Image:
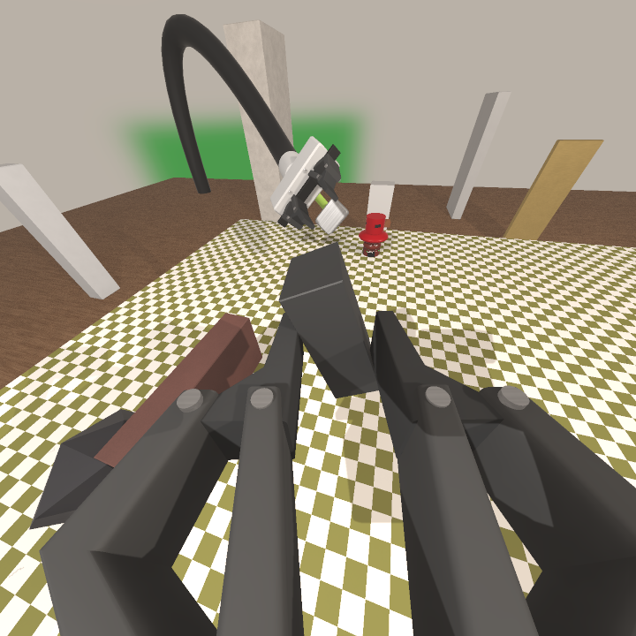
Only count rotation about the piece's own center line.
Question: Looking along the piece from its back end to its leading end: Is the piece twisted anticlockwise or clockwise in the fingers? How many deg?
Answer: 19° anticlockwise
